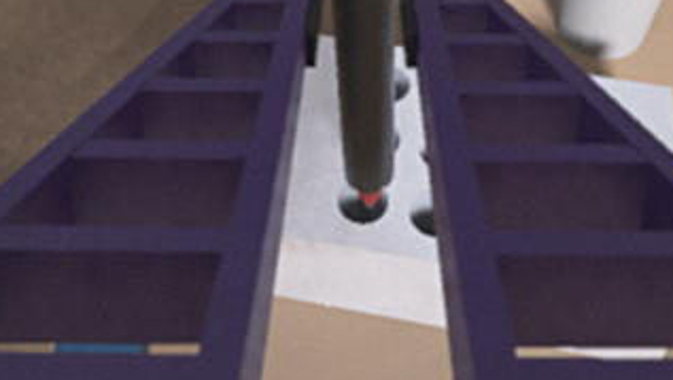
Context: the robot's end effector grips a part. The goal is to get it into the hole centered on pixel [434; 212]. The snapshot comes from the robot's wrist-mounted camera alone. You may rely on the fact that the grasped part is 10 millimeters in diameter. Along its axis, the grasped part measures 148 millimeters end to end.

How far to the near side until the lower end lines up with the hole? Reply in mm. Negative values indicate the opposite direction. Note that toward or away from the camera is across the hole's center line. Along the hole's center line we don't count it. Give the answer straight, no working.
-2.5

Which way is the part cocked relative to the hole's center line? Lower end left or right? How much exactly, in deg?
1.3° right

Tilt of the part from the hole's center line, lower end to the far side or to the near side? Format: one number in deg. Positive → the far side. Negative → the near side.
-0.2

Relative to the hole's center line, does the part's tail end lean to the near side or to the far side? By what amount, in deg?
0.2° to the far side

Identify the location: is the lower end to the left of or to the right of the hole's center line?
left

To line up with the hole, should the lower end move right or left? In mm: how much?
13.4 mm right

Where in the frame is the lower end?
[370, 207]

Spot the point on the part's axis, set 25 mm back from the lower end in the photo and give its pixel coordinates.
[367, 138]

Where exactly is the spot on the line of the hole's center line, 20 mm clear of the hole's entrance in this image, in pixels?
[440, 161]

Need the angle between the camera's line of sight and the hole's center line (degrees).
28.8

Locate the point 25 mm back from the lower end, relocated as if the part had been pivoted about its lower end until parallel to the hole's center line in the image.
[370, 138]

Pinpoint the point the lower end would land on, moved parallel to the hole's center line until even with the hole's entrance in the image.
[370, 218]
